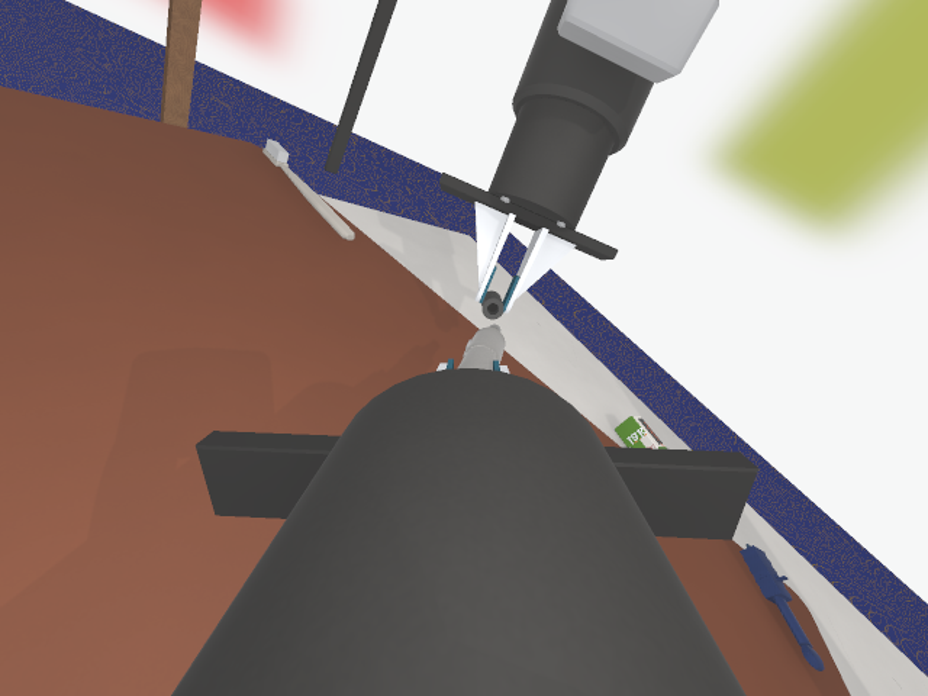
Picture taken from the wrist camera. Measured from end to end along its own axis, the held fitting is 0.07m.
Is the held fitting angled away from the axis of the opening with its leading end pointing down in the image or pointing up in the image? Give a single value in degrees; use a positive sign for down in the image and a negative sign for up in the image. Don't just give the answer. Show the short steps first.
Leading end at [494, 329]
50 mm back along its center line: [478, 365]
If it were straight, that would be at [501, 367]
The difference has a component of 0.6 px up in the image
At about 2.47 px/mm, that's 0.6 / 2.47 = 0.2 mm
Its tail end leans asin(0.2 / 50) = 0° that way
=> 0
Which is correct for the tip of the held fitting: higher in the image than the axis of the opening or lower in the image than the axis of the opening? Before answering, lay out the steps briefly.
Leading end at [494, 329], opening at [493, 309]
Gap along the axis ≈ 25.9 mm
Pushed straight in, it lands at [492, 316]
Its miss has a component of 7.8 px down in the image
Scale that way ≈ 1.68 px/mm
Offset = 7.8 / 1.68 = 4.6 mm
=> lower
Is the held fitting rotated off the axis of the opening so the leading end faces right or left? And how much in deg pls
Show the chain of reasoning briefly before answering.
Leading end at [494, 329]
50 mm back along its center line: [478, 365]
If it were straight, that would be at [501, 367]
The difference has a component of 22.3 px left
At about 2.67 px/mm, that's 22.3 / 2.67 = 8.4 mm
Its tail end leans asin(8.4 / 50) = 10° that way, so its leading end points right
=> right, 10°
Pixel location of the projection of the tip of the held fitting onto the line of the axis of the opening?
[495, 320]
